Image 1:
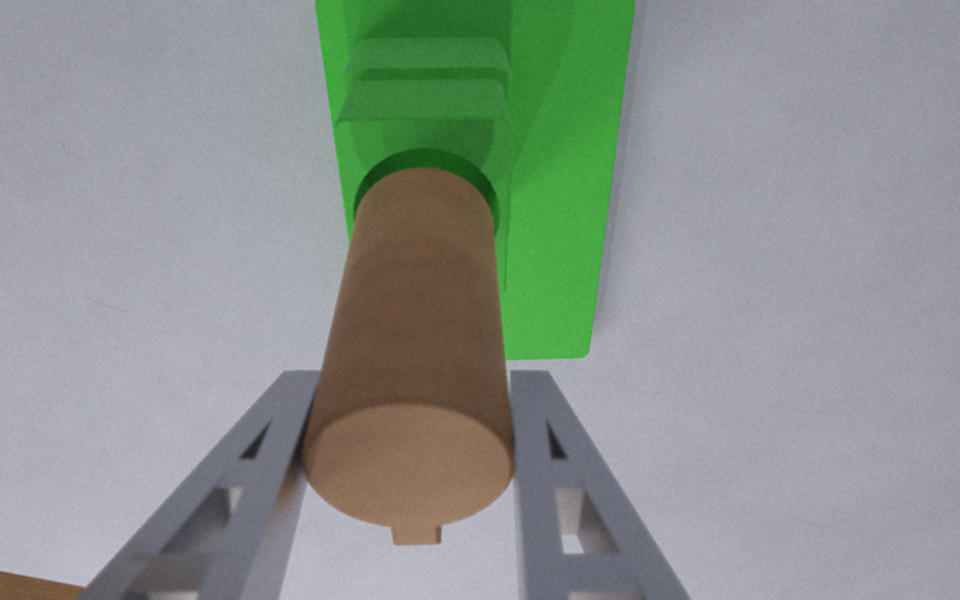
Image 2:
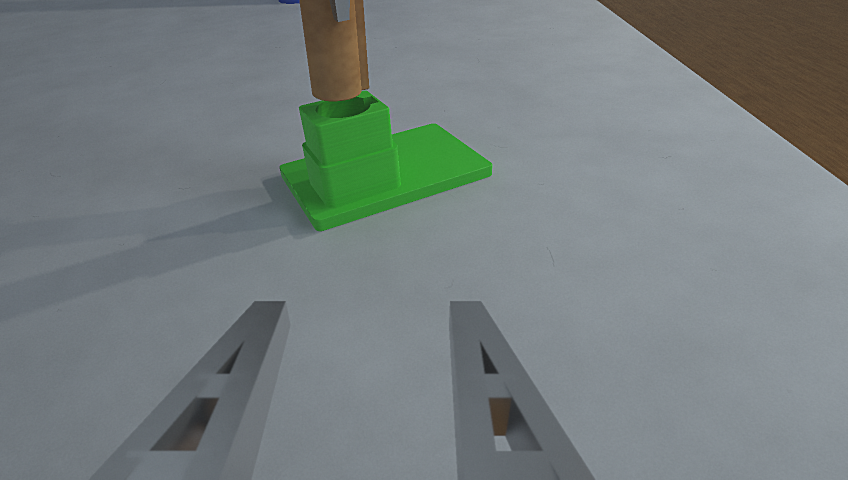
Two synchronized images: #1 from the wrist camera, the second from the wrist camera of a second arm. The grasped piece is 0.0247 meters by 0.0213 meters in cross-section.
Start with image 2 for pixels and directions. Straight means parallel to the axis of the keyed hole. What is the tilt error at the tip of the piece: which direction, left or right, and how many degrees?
Left, 3°

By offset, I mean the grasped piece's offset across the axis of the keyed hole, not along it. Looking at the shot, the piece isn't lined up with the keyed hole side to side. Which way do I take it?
Right

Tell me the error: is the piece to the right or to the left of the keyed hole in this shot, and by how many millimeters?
To the left, 1.7 millimeters

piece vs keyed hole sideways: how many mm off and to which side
1.7 mm, left
